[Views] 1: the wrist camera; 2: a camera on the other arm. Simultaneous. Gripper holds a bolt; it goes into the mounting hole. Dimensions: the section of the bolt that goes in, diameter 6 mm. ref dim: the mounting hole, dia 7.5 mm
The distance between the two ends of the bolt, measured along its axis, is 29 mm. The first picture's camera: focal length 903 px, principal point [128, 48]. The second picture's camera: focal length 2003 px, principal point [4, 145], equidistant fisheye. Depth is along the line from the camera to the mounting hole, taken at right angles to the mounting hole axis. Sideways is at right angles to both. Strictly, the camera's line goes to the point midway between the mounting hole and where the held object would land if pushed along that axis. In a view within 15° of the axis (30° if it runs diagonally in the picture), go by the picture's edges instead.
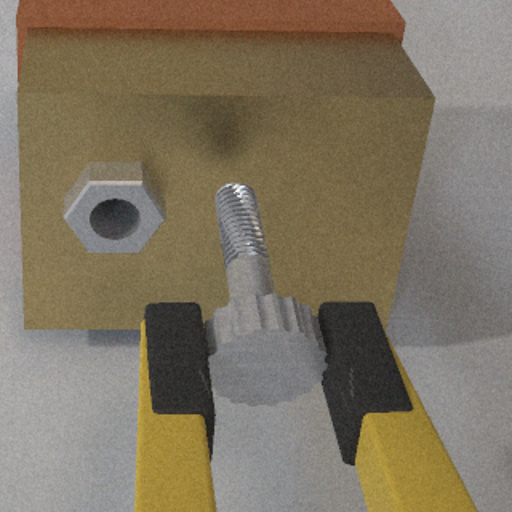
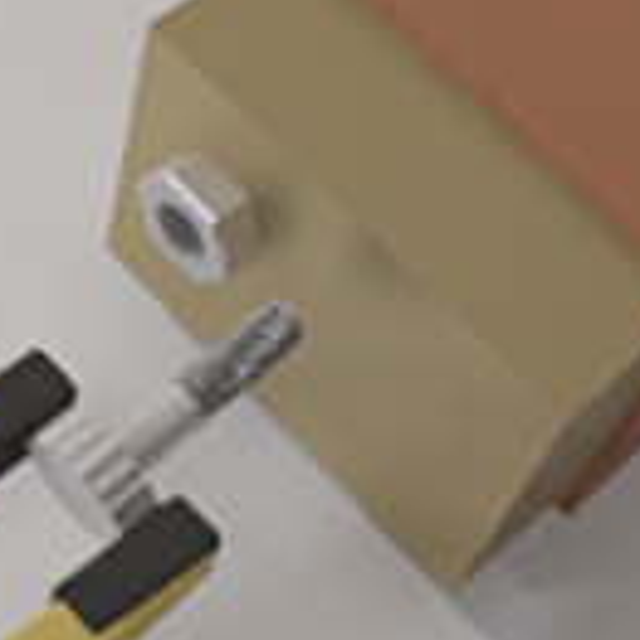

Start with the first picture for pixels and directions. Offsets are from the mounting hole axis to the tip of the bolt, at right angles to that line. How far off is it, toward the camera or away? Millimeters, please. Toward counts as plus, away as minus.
+3 mm
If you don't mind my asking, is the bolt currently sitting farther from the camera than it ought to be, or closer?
closer
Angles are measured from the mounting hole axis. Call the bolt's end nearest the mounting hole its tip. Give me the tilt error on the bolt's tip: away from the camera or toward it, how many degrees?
Toward the camera, 6.6°
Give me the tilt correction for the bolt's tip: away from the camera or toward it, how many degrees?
Away from the camera, 6.6°
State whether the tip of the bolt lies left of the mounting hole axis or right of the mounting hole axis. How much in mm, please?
18 mm right
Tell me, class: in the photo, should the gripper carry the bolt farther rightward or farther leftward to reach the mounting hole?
It should carry it farther leftward.
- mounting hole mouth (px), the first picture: [115, 219]
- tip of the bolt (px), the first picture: [235, 196]
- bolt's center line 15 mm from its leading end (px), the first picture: [249, 277]
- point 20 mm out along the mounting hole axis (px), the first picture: [117, 318]
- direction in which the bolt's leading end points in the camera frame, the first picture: [-0.03, -0.55, 0.83]
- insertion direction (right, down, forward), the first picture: [-0.03, -0.45, 0.89]
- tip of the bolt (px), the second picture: [287, 321]
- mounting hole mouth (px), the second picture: [180, 231]
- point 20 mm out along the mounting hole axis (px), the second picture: [39, 331]
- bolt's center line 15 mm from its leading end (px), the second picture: [179, 409]
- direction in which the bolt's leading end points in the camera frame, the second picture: [0.76, -0.57, 0.30]
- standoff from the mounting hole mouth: 1 mm
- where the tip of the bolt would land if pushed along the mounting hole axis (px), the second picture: [297, 313]
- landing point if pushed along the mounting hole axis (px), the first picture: [233, 190]
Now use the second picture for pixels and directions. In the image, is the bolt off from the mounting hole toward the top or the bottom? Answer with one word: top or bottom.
bottom
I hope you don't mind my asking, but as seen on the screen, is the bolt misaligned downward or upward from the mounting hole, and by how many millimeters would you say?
Downward, 14 mm
